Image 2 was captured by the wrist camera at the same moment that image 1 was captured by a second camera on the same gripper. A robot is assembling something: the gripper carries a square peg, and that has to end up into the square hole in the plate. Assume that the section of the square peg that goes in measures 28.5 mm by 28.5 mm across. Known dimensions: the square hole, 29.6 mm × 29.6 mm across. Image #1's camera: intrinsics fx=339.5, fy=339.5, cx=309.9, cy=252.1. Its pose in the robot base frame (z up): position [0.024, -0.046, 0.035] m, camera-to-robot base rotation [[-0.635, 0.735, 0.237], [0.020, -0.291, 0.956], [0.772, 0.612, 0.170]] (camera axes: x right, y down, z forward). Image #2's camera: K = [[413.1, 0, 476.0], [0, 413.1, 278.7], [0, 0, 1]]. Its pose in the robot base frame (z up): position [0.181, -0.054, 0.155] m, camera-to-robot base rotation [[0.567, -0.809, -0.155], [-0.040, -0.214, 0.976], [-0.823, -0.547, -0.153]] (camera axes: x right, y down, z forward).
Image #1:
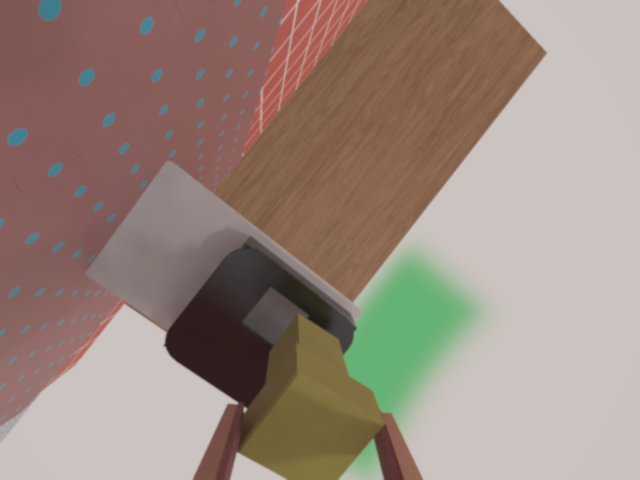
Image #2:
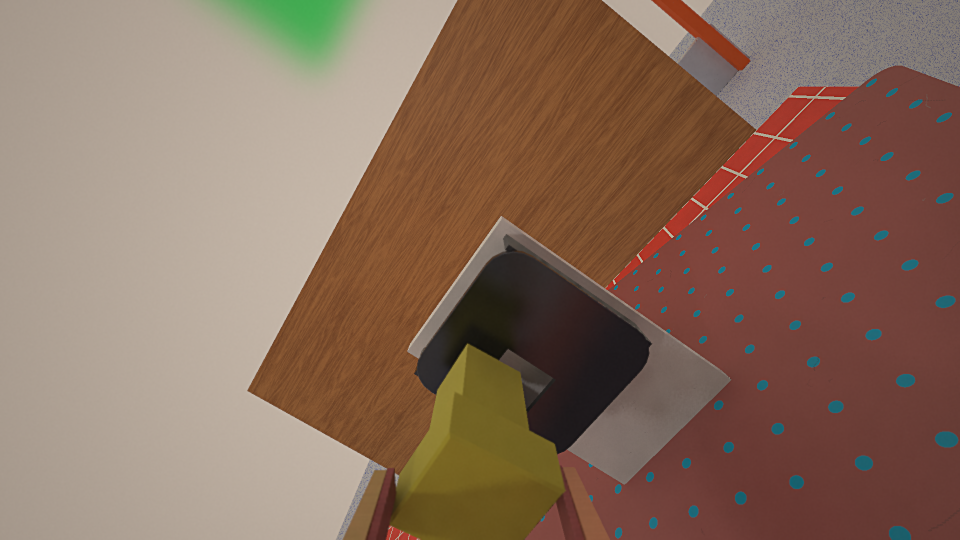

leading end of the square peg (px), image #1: [304, 345]
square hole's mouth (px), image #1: [275, 319]
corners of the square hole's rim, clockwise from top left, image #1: [270, 286], [309, 316], [279, 351], [240, 323]
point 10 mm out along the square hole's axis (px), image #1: [274, 326]
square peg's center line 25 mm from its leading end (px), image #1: [305, 369]
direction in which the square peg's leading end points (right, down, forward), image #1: [-0.05, -0.21, 0.98]
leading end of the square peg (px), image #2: [478, 381]
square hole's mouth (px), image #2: [514, 385]
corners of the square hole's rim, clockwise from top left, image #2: [507, 349], [555, 379], [520, 420], [473, 391]
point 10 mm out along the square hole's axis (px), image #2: [515, 397]
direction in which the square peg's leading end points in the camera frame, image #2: [0.02, -0.30, 0.95]
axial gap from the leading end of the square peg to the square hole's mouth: 11.8 mm
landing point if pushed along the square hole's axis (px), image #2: [478, 368]
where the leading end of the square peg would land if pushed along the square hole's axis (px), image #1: [303, 336]
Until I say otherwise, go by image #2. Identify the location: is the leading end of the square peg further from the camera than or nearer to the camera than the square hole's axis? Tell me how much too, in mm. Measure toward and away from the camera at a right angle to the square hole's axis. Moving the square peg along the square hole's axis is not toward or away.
10.6 mm nearer
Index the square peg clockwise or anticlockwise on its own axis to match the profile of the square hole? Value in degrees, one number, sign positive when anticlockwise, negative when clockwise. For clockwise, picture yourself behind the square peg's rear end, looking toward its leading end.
-4
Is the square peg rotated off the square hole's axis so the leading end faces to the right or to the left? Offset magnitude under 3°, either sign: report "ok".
ok
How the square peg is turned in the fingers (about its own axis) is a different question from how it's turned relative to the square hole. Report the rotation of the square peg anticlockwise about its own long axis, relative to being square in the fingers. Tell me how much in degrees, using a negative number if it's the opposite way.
-31
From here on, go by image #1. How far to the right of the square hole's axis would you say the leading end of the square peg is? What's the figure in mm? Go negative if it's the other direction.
17.5
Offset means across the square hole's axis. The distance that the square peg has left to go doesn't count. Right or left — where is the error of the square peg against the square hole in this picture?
Right
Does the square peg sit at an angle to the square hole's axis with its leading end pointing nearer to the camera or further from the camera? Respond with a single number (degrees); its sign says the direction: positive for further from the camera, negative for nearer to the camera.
0
